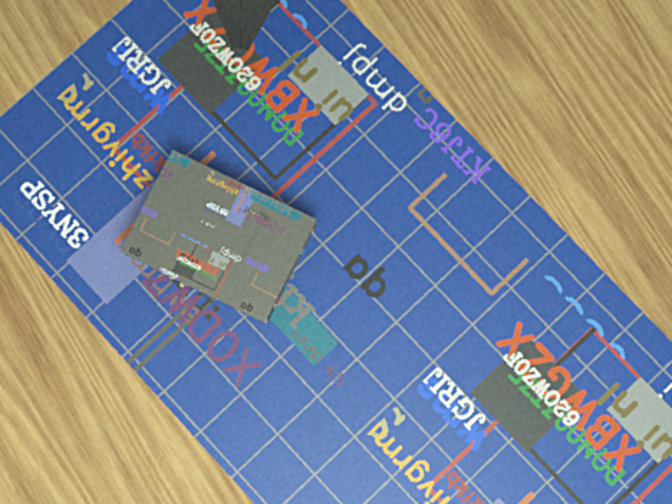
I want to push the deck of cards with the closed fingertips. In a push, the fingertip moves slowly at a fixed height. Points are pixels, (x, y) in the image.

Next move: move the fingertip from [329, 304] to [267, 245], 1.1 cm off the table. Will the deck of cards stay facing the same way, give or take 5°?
No.
